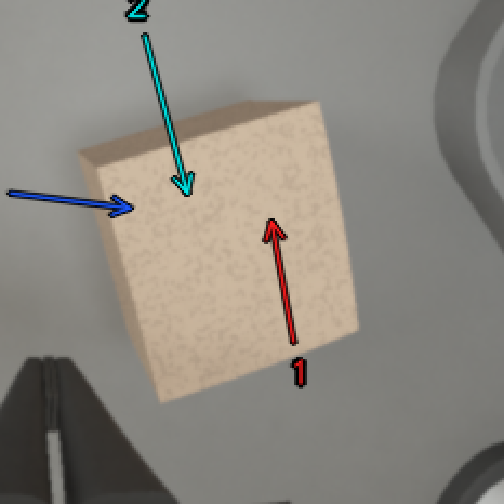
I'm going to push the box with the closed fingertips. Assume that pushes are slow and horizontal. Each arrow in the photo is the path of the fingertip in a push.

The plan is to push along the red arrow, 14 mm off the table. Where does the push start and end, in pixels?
From (293, 342) to (271, 221)

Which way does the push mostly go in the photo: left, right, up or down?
up

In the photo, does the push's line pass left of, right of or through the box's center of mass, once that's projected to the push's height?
Right of it

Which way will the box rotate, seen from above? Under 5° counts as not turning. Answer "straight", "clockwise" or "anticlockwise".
anticlockwise
